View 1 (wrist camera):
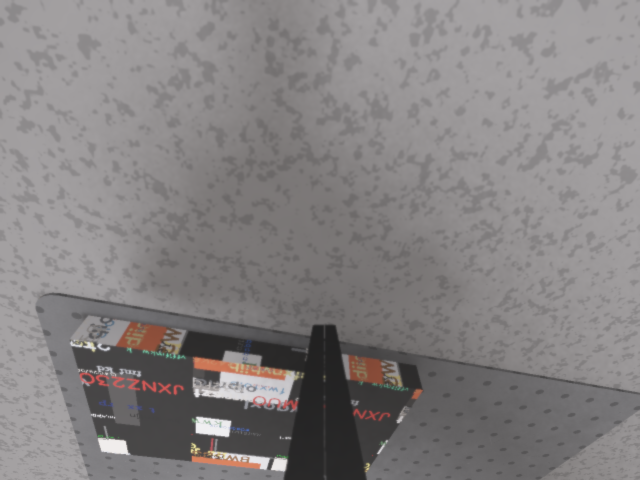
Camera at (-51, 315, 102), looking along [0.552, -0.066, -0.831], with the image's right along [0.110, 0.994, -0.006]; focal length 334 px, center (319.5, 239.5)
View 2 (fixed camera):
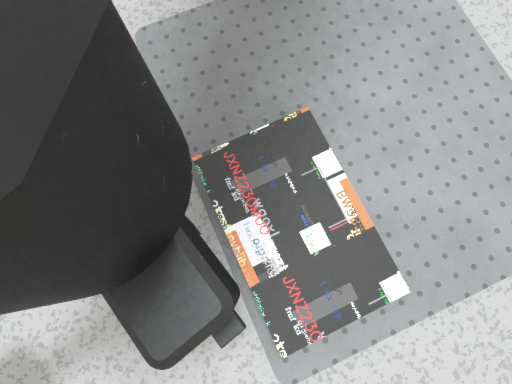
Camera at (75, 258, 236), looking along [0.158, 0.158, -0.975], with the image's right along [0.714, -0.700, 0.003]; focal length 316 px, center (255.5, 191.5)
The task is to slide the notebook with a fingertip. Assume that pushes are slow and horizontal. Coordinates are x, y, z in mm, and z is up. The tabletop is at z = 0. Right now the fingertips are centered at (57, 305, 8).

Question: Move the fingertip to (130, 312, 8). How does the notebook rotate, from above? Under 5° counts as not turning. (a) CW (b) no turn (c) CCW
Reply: a

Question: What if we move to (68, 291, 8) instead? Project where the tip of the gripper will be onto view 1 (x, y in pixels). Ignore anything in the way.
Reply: (295, 352)
